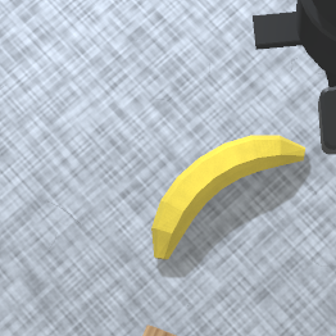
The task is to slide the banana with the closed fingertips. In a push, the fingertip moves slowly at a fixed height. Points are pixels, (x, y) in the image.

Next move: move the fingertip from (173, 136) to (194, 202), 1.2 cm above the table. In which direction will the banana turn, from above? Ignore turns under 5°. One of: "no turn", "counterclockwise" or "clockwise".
counterclockwise
